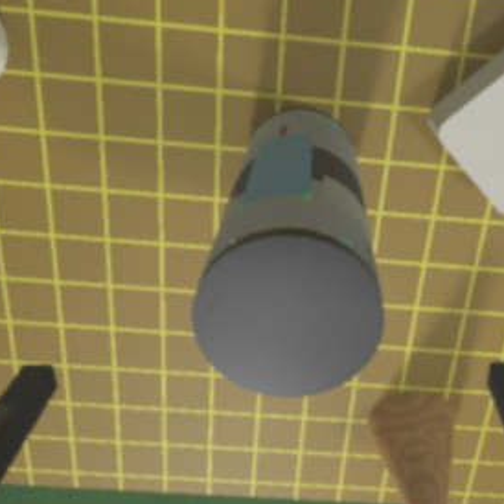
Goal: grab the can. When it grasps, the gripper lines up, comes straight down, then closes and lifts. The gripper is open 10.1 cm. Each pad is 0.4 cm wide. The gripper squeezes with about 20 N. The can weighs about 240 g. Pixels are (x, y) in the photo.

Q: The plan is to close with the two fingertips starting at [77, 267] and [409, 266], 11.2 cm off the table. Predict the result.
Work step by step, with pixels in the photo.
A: Way in: clear.
The fingers overlap it by 2.2 cm from their tips.
Width at the pads: 5.5 cm
Once gripped, the pads press on it about 5° from head-on.
Weight: about 240 g
Center of mass: [296, 217], 0.5 cm horizontally from the middle of where it's gripped
The pads can hold that.
Answer: It's held firmly, and lifts cleanly.
